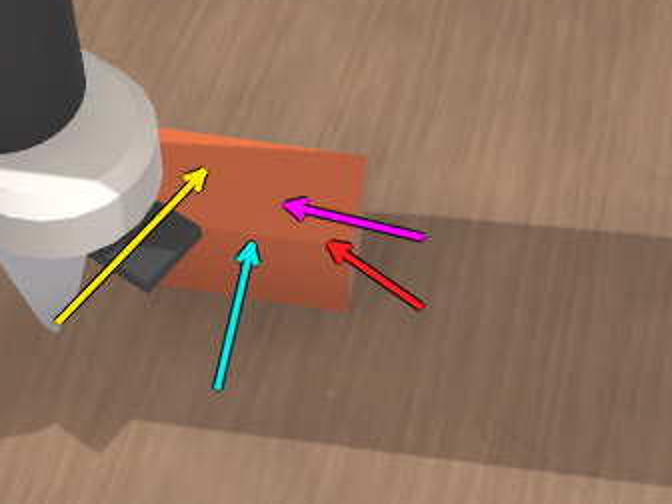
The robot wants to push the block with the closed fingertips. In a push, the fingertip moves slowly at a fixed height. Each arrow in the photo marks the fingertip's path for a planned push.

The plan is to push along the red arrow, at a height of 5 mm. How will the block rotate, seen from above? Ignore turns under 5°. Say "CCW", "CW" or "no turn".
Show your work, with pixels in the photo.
The push goes from (420, 306) to (331, 244).
In the photo, it goes mostly left.
The center of mass is at (253, 220). Projected to the push's height, it's at (254, 244).
The push's line passes above the center of mass.
Pushing left, above the center of mass, turns it counterclockwise.
Answer: CCW
